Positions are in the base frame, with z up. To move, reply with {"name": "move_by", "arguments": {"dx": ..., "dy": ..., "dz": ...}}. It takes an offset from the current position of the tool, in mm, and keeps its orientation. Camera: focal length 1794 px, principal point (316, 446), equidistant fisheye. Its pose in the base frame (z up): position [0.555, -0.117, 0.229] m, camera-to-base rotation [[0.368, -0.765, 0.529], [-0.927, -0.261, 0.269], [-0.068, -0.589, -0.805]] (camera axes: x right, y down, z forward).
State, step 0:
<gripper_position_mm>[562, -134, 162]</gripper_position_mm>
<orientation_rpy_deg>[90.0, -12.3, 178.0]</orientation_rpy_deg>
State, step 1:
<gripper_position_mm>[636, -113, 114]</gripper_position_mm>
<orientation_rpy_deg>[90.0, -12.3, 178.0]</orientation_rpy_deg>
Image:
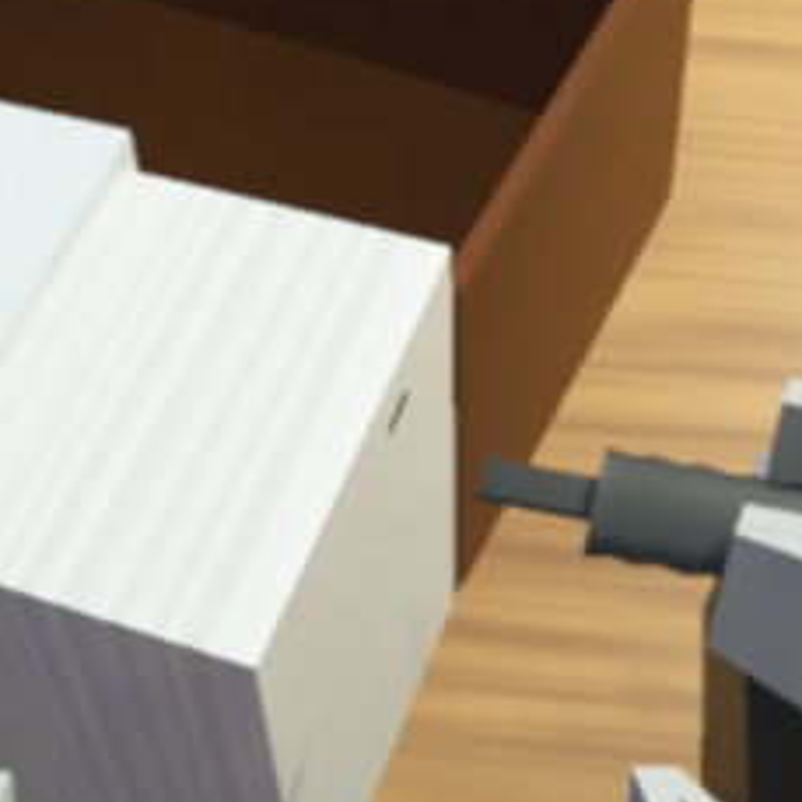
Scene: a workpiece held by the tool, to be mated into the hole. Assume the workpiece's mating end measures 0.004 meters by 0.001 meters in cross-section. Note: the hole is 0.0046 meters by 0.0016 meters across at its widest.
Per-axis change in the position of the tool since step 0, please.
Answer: [74, 21, -48]
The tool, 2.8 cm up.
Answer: {"name": "move_by", "arguments": {"dx": 0, "dy": 0, "dz": 28}}
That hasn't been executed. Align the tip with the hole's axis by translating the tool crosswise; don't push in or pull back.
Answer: {"name": "move_by", "arguments": {"dx": 4, "dy": 0, "dz": 1}}
